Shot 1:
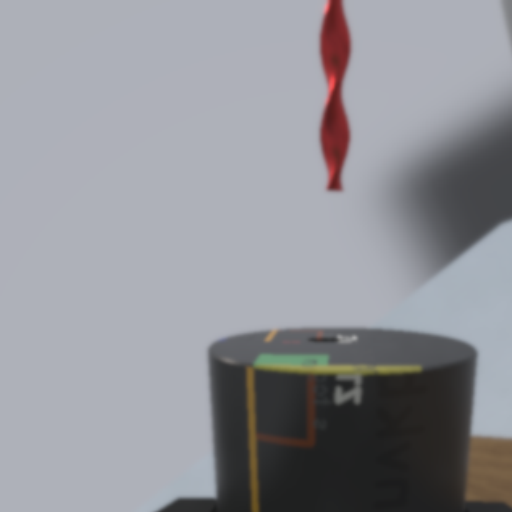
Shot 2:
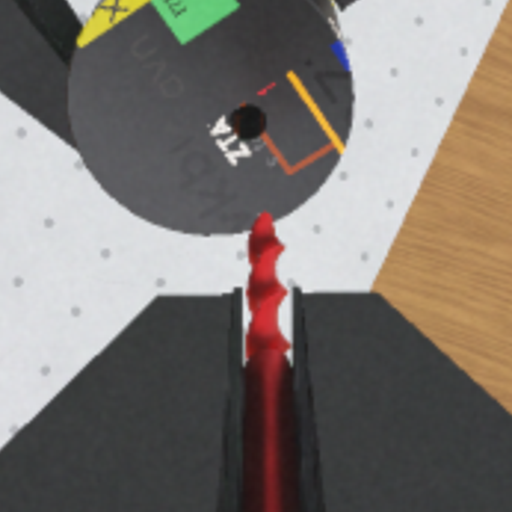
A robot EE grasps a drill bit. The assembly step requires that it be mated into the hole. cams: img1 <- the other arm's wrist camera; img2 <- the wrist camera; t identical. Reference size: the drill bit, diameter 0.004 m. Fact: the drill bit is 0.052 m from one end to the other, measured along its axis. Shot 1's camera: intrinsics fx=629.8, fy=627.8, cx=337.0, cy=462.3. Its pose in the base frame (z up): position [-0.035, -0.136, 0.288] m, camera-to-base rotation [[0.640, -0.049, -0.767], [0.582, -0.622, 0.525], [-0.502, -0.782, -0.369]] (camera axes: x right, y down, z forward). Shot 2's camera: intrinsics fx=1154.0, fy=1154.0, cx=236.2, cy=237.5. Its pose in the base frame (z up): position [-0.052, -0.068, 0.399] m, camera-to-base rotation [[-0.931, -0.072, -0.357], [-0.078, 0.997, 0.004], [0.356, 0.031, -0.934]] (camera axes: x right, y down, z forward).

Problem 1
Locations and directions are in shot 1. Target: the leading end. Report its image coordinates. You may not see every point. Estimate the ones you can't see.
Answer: [334, 191]
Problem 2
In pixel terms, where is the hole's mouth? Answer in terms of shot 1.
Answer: [324, 339]
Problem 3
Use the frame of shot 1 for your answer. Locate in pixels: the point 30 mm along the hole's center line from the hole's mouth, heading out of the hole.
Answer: [324, 87]
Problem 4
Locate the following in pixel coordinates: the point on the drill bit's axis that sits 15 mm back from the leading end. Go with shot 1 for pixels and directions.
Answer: [335, 61]
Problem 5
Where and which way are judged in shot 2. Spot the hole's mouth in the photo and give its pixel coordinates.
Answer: [247, 122]
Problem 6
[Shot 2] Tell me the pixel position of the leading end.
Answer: [266, 229]
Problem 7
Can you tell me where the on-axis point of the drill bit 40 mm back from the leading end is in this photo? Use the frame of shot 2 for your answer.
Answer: [269, 445]
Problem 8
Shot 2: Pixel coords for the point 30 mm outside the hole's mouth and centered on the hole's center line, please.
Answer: [245, 225]
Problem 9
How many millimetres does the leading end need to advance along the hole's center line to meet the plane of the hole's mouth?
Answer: 18.9 mm
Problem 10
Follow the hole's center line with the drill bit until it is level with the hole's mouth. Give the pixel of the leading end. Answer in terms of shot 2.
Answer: [265, 164]
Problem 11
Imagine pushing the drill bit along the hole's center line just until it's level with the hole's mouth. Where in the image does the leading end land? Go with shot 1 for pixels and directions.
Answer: [333, 333]
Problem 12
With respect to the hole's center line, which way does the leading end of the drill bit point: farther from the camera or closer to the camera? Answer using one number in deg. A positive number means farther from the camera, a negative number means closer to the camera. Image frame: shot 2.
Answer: 0
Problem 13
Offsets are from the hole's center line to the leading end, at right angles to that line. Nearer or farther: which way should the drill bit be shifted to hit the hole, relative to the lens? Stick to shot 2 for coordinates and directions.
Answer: Nearer
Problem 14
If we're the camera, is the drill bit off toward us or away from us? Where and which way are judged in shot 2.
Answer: away from us
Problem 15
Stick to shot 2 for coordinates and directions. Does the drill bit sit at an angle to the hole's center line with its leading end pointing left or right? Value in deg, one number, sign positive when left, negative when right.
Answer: 0
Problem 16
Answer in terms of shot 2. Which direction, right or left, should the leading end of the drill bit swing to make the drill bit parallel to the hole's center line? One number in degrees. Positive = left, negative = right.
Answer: 0
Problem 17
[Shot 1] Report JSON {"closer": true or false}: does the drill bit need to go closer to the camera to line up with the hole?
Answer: {"closer": true}
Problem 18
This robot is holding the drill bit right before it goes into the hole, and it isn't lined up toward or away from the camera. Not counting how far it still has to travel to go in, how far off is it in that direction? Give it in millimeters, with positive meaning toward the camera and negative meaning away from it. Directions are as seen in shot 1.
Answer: -5.6 mm
